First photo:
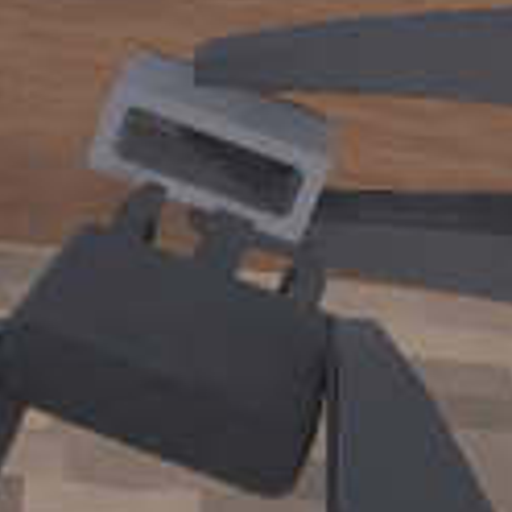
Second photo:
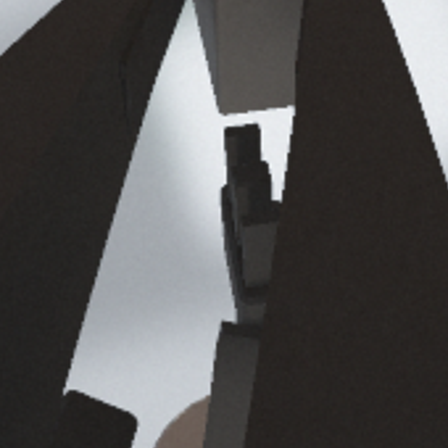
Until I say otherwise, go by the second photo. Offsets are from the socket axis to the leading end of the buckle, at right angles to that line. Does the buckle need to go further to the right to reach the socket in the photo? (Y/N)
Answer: N
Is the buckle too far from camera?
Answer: No
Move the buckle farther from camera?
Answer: Yes
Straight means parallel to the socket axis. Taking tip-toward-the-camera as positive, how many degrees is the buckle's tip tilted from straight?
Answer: 5 degrees
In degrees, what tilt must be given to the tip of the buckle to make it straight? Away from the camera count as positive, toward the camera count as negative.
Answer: +5°
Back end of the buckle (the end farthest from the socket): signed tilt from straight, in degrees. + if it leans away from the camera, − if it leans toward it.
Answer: 5°
